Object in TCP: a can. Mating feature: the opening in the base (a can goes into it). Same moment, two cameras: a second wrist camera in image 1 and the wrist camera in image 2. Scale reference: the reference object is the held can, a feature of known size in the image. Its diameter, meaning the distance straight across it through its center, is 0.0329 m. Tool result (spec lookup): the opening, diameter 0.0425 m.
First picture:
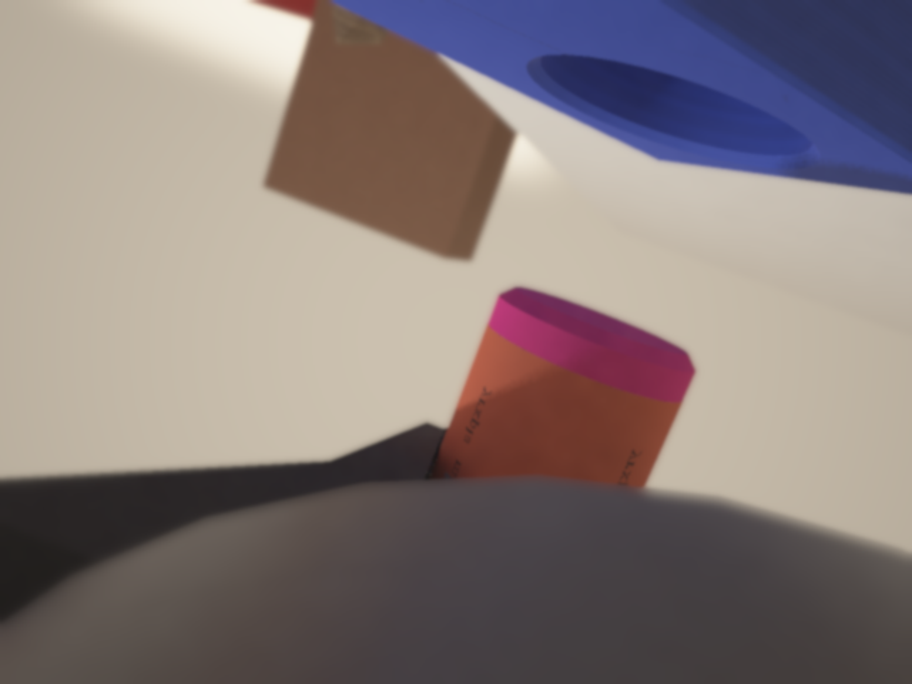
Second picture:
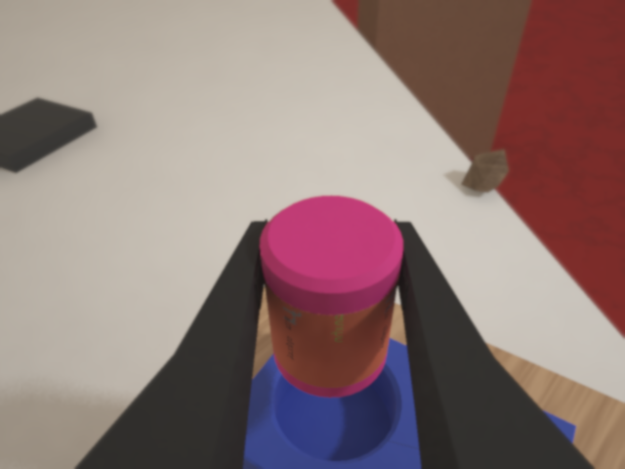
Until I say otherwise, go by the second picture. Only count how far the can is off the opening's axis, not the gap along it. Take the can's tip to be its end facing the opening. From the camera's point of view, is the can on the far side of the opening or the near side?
The near side
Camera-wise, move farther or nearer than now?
Farther
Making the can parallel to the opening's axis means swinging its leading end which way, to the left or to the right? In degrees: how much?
0°
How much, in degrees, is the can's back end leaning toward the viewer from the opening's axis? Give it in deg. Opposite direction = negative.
0
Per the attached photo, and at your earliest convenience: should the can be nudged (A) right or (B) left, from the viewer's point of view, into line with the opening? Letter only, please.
A
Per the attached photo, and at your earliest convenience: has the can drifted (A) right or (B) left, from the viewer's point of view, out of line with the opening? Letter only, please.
B
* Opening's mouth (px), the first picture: [665, 116]
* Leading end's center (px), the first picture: [599, 318]
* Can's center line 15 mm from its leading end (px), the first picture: [564, 404]
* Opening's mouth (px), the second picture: [334, 395]
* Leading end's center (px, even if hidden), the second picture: [329, 348]
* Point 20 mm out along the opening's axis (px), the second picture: [335, 362]
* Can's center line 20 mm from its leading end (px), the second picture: [330, 304]
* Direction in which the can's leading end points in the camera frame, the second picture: [0.02, 0.75, 0.66]
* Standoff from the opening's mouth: 32 mm
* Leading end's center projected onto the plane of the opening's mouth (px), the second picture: [329, 404]
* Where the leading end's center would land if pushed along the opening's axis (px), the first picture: [682, 117]
